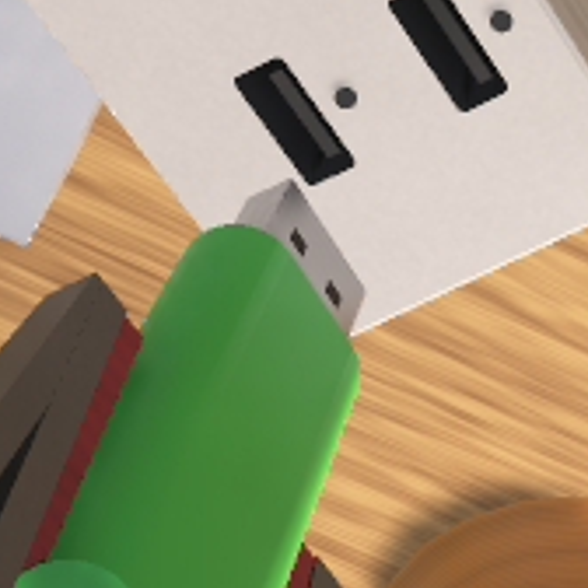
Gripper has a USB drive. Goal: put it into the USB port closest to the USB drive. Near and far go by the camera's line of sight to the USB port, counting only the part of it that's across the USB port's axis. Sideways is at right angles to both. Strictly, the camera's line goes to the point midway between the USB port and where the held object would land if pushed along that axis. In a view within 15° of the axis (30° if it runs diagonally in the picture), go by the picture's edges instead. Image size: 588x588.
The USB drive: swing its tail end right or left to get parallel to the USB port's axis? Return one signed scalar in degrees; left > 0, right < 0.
-4

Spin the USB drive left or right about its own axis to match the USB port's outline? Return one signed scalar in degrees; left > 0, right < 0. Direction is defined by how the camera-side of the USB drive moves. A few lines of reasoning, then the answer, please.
Across its tip, its midline runs from (269, 186) to (345, 302)
Matched to the USB port, that would run from (268, 187) to (346, 301)
So it's rolled about 1° right
Final answer: 1

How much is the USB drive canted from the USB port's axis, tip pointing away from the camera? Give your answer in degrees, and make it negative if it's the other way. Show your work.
If it were straight, the USB drive would be seen about 34° from end-on
It's seen about 31° from end-on
Its tail end leans 34 - 31 = 3° towards the camera, so its tip points away from the camera
Final answer: 3
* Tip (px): (307, 245)
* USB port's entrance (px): (295, 122)
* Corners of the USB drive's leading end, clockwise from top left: (245, 197), (292, 175), (368, 291), (322, 312)
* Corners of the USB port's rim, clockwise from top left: (230, 79), (280, 54), (358, 164), (309, 188)
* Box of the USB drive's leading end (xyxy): [245, 175, 368, 312]
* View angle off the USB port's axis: 31°
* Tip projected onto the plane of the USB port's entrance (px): (342, 138)
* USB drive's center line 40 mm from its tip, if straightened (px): (198, 576)
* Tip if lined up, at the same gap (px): (255, 227)
